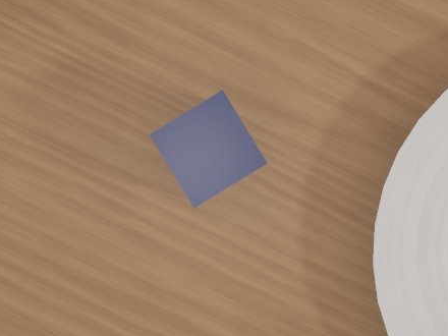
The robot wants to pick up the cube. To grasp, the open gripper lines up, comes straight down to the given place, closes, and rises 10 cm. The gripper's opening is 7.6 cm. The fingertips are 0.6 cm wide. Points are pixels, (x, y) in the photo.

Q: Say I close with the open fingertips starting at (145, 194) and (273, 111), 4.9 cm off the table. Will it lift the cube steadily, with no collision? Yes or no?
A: No
